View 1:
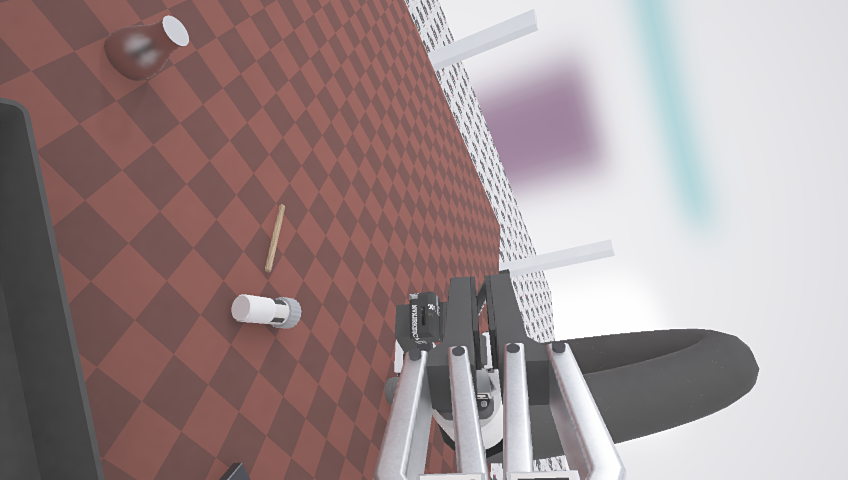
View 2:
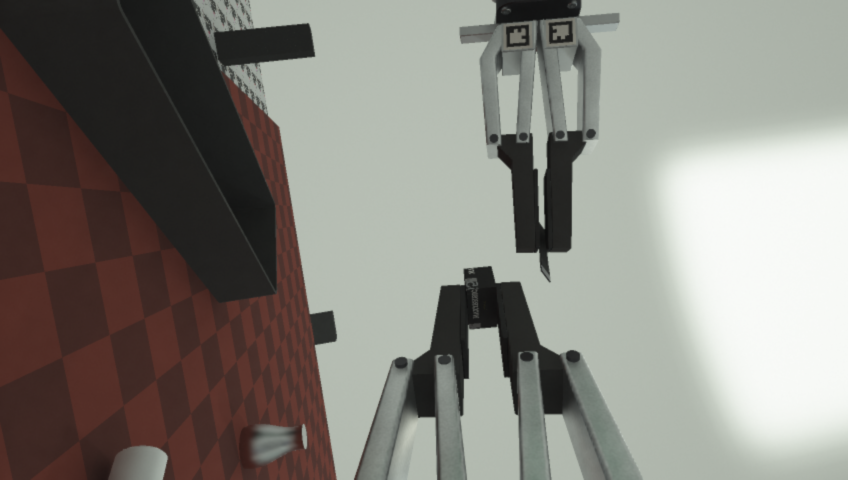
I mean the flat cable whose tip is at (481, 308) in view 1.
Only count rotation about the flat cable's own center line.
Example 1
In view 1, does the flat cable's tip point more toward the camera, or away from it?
away
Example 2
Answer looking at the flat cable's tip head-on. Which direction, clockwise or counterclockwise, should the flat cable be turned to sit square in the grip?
clockwise
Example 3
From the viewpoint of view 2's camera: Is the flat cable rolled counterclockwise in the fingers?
yes
